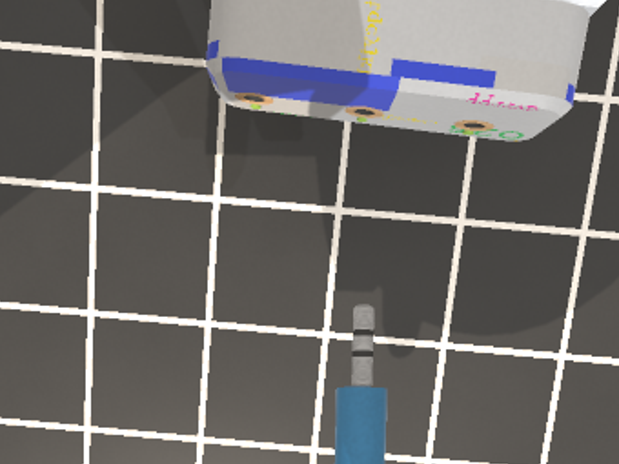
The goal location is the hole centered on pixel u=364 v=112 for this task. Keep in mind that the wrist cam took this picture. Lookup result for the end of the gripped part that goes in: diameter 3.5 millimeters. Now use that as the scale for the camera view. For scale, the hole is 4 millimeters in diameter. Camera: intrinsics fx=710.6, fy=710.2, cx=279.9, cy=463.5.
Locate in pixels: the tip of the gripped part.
[363, 305]
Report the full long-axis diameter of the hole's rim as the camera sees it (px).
21
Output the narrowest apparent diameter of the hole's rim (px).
6
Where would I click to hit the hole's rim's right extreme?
[374, 113]
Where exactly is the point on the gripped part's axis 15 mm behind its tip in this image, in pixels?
[361, 394]
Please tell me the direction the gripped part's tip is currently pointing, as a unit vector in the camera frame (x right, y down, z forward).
[0.02, -1.00, -0.04]
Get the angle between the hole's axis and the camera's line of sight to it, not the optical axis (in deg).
76
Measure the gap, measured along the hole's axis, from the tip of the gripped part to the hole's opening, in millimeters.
35
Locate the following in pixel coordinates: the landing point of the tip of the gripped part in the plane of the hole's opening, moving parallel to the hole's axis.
[396, 78]
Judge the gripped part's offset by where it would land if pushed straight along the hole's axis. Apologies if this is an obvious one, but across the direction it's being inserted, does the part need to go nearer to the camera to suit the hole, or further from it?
further
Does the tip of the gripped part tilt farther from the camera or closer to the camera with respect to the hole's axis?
Farther
